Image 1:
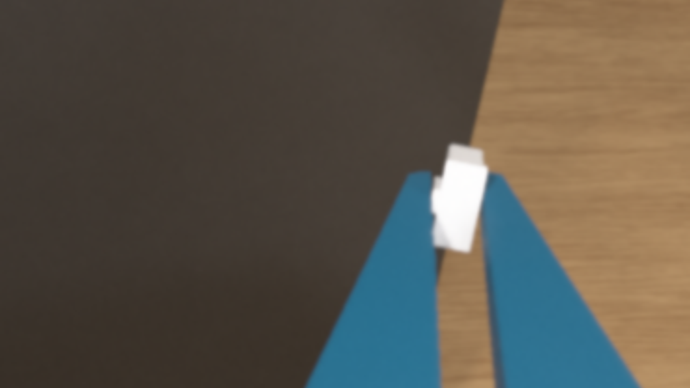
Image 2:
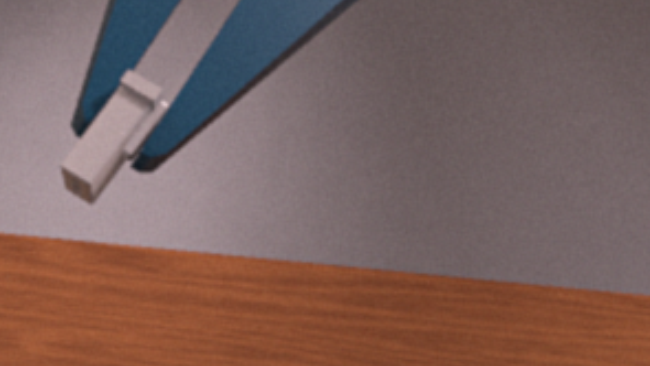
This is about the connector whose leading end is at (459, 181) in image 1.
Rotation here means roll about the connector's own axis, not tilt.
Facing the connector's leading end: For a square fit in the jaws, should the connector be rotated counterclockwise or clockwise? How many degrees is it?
11° clockwise

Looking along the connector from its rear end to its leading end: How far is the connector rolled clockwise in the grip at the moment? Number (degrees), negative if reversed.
11
